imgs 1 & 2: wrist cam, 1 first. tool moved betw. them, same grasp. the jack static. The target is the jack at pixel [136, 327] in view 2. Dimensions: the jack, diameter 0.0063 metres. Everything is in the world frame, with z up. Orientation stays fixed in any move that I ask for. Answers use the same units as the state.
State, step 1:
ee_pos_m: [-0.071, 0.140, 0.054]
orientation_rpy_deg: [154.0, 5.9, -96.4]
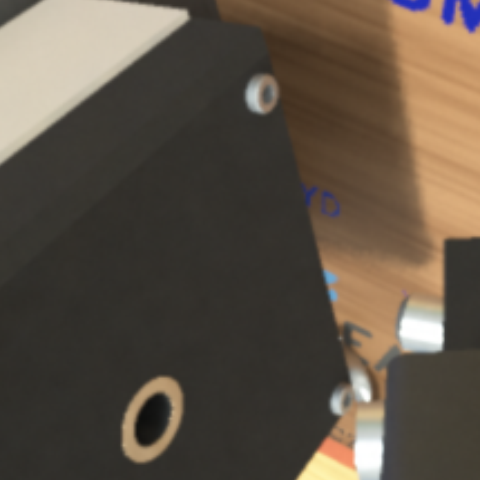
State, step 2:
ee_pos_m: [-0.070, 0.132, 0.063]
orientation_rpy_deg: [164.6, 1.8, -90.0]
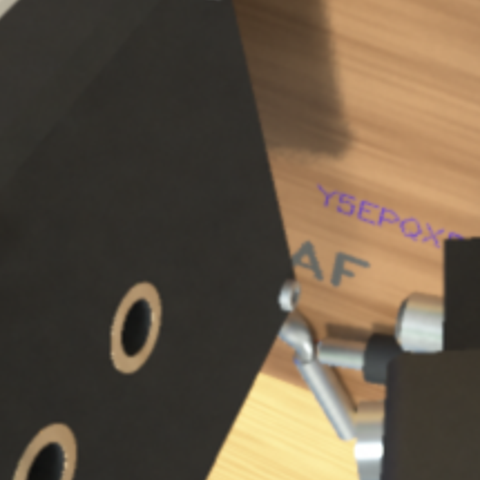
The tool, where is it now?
[-0.070, 0.132, 0.063]
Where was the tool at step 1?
[-0.071, 0.140, 0.054]
